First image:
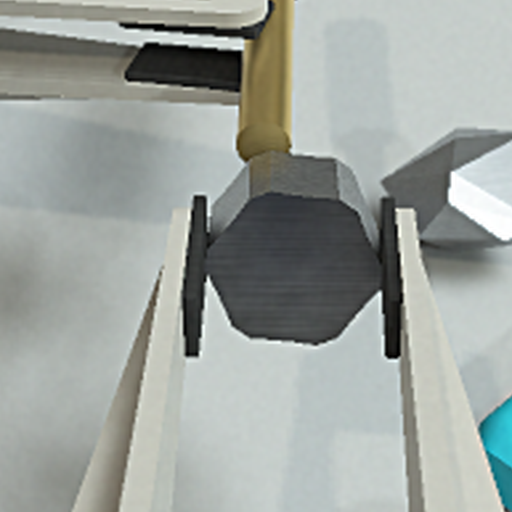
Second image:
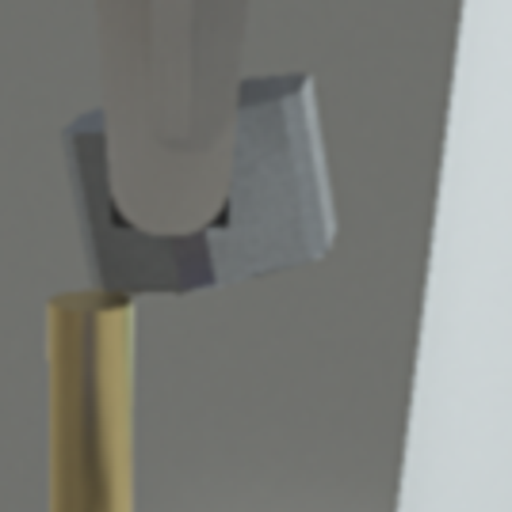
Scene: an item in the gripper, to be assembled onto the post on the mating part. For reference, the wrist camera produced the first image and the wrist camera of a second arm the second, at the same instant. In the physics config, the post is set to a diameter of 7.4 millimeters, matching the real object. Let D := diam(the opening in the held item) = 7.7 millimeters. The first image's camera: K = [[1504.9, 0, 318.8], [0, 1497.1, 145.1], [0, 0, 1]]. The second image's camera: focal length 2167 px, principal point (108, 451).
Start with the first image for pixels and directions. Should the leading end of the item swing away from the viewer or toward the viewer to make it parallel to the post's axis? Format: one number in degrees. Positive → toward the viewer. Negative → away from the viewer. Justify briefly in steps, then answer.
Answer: If it were straight, the item would be seen about 36° from end-on
It's seen about 24° from end-on
Its rear end leans 36 - 24 = 12° toward the viewer, so its leading end points away from the viewer
So: 12
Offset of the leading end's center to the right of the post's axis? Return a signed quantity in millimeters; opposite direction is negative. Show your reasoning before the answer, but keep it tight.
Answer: Leading end at (292, 224), post at (263, 145)
Gap along the axis ≈ 2.8 mm
Pushed straight on, it lands at (293, 212)
Its miss has a component of 31.8 px to the right
Scale that way ≈ 7.37 px/mm
Offset = 31.8 / 7.37 = 4.3 mm
So: 4.3
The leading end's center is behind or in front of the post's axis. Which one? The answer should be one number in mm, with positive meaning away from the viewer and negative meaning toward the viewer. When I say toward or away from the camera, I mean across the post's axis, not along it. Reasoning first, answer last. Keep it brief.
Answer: The first image: leading end at (292, 224), post at (263, 145)
The second image: leading end at (215, 260), post at (90, 301)
Let g be the gap along the axis, d the offset away from the first image's camera, and s the offset to the right in the first image
s ≈ 4.3 mm
In the first image it looks 10.5 mm out along the axis: 0.54 g + 0.84 d - 0.02 s = 10.5
In the second image it looks 3.6 mm out along the axis: 0.97 g - 0.02 d + 0.25 s = 3.6
Solving: g = 2.8 mm, d = 10.8 mm
So: 10.8
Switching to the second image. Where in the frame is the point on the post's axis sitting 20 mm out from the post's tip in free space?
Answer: (90, 72)
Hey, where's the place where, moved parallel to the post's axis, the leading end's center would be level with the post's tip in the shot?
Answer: (215, 291)
